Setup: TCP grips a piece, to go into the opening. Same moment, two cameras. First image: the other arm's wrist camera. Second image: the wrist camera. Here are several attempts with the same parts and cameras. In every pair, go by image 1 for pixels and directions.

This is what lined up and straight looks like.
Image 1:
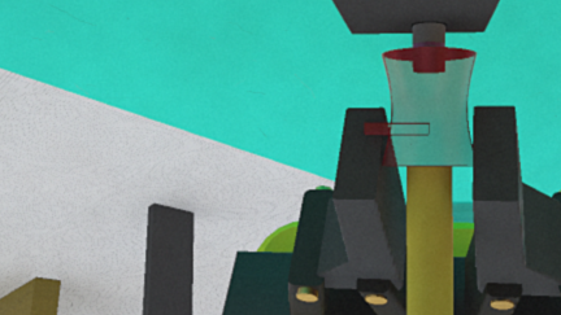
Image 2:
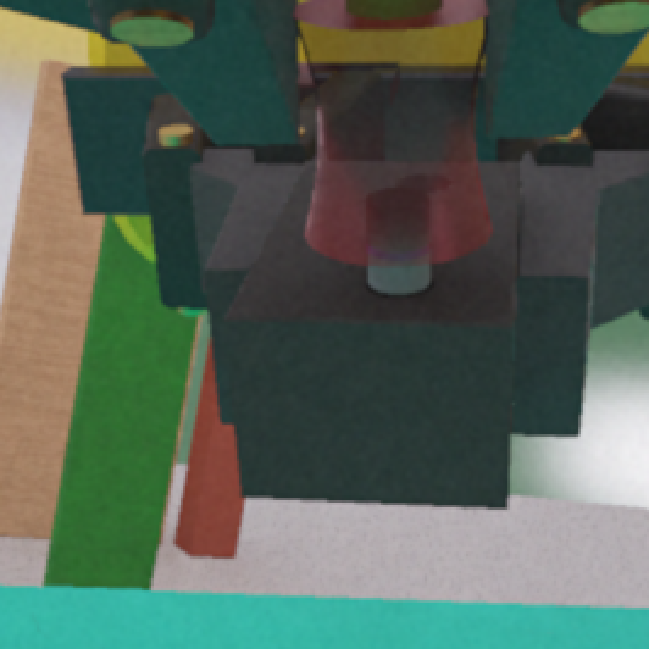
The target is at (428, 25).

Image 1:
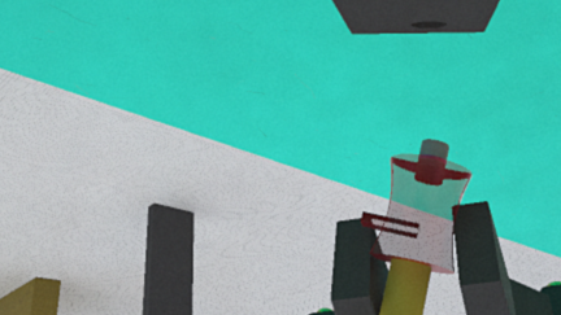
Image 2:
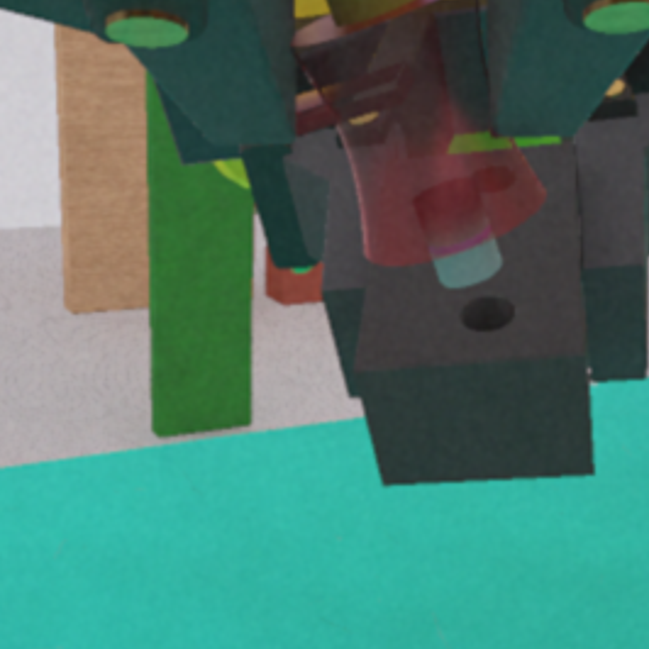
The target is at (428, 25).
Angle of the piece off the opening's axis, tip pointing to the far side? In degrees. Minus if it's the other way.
16

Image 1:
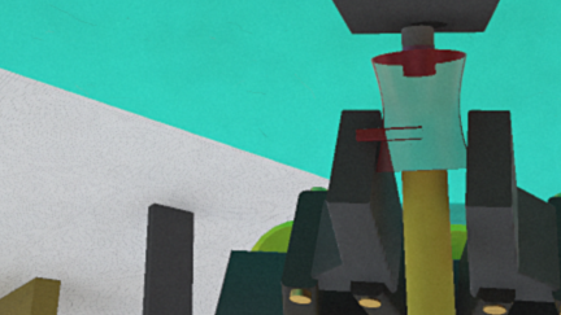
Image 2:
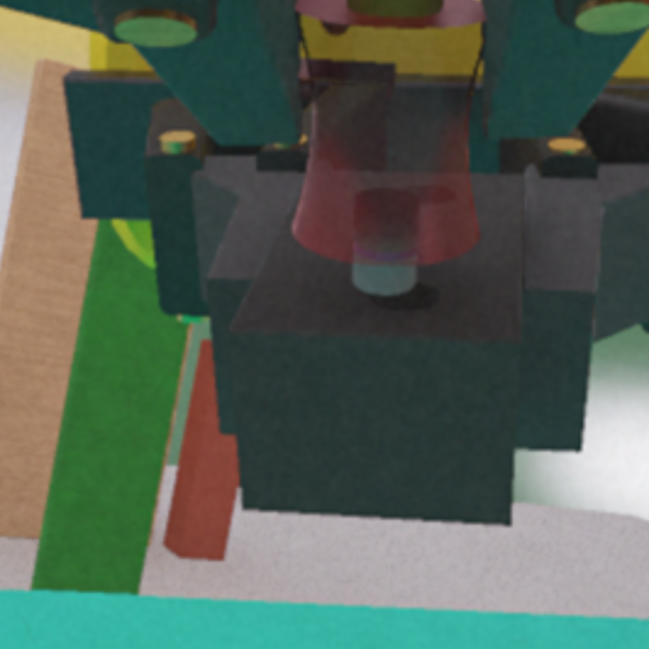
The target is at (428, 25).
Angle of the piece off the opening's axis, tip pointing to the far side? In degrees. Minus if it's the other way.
1
